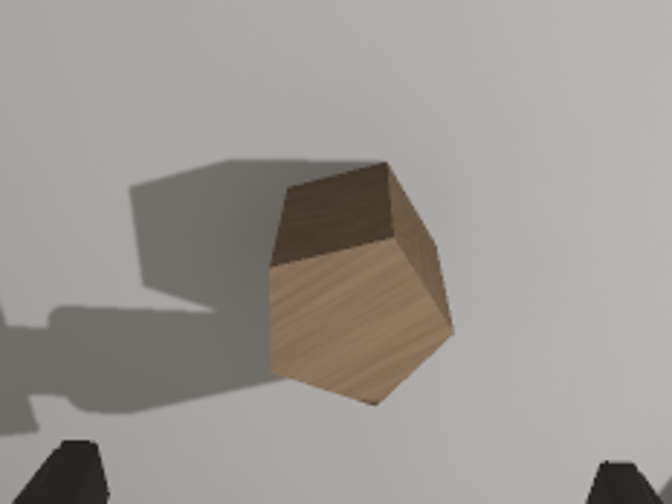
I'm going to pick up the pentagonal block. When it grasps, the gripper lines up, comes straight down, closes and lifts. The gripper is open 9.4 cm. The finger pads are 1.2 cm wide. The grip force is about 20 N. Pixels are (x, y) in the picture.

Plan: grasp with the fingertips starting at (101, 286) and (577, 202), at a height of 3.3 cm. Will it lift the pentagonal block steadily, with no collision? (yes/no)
yes
